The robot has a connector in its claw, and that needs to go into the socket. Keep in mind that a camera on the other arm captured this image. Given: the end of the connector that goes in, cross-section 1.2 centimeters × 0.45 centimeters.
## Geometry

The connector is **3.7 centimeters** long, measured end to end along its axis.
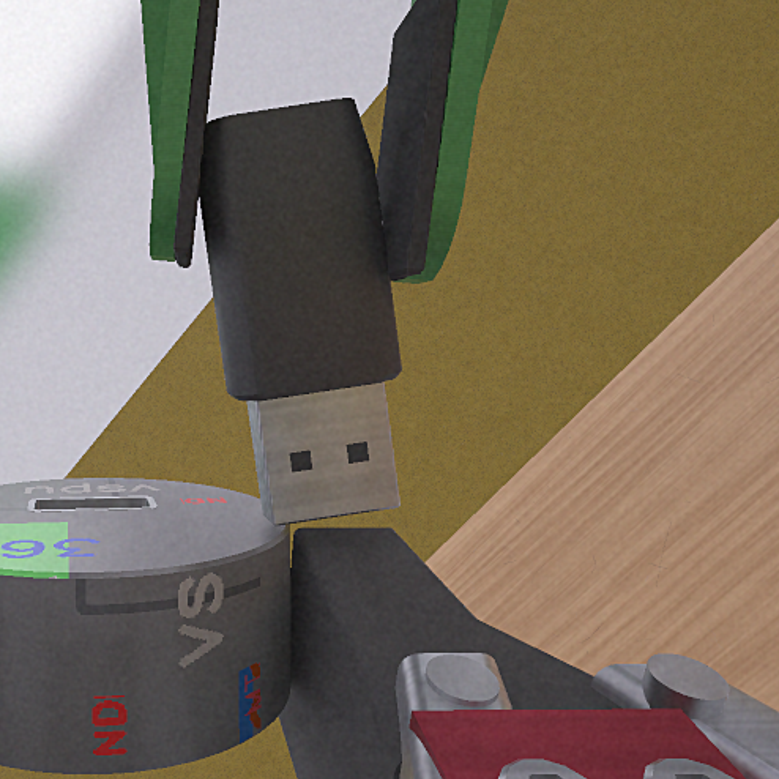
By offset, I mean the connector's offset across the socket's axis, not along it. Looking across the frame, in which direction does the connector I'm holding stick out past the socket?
To the right.

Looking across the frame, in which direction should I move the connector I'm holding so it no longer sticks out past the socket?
To the left.

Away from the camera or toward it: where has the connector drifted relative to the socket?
Toward it

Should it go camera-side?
No.

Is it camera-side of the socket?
Yes.

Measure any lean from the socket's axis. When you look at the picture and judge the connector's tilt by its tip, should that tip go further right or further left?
The tip should go further left.

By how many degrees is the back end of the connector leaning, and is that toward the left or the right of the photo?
8°, toward the left.

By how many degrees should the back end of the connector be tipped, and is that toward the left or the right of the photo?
8°, toward the right.
